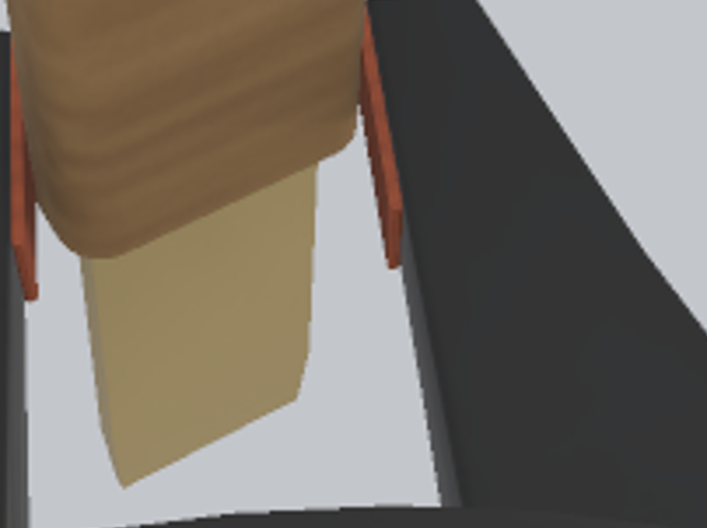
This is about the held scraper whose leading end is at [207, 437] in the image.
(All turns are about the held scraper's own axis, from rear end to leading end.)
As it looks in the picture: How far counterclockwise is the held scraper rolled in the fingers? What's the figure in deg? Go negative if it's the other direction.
25
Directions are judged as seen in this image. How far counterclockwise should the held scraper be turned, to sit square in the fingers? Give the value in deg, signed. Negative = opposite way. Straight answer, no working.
-25
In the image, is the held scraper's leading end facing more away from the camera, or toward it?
Away
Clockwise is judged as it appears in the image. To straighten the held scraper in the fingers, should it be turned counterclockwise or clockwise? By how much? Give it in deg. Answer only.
25° clockwise
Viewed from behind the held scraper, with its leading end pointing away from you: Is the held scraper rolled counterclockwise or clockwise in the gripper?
Counterclockwise
